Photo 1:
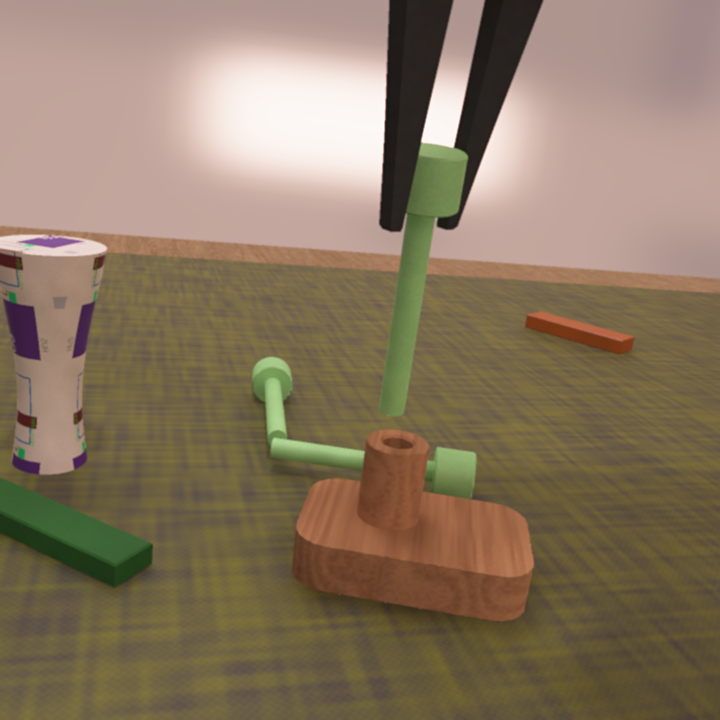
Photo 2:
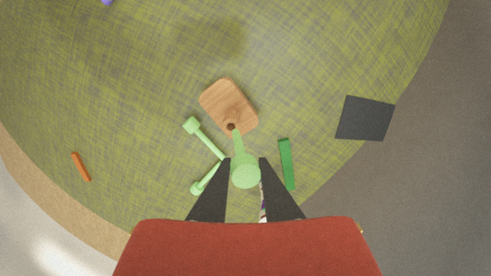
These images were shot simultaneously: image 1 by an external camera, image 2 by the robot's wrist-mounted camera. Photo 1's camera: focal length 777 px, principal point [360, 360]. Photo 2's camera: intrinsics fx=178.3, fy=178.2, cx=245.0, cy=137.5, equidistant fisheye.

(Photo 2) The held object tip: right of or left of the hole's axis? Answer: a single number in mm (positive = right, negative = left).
5
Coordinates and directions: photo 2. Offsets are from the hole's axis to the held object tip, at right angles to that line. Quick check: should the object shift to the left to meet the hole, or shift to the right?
It should shift to the left.
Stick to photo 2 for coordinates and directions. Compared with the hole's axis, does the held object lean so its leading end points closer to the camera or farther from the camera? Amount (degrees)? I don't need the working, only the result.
Farther, 7°
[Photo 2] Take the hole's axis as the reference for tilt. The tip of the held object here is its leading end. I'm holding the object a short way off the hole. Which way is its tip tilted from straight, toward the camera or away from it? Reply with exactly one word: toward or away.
away
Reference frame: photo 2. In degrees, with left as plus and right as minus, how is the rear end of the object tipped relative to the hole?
-6°
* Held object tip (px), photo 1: [391, 409]
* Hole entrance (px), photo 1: [397, 441]
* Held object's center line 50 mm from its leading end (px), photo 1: [414, 258]
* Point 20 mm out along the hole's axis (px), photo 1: [406, 383]
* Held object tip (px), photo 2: [235, 132]
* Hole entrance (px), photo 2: [230, 127]
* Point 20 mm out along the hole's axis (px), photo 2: [229, 135]
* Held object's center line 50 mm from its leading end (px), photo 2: [241, 155]
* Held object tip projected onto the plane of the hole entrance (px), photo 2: [235, 127]
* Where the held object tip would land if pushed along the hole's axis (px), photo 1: [386, 445]
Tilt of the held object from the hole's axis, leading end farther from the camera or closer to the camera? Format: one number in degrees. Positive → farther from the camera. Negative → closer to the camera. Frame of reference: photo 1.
10
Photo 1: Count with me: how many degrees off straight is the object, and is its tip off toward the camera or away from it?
10 degrees, away from the camera.
